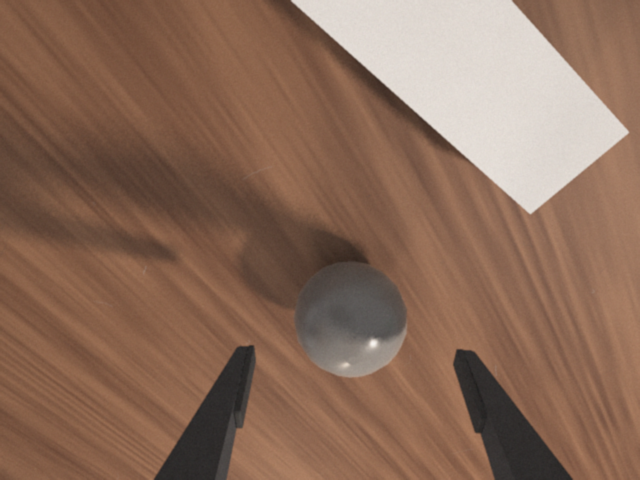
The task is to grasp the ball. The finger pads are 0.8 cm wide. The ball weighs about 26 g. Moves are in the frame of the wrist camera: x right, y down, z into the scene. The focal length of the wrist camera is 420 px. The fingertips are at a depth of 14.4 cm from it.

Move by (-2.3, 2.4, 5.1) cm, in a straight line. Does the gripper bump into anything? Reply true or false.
false

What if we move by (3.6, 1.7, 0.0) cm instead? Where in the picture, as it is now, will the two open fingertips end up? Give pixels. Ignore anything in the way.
(360, 400) and (560, 404)

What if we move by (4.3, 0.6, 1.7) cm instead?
(374, 357) and (553, 360)

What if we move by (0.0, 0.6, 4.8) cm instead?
(271, 337) and (420, 340)

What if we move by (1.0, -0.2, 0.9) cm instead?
(287, 341) and (474, 345)
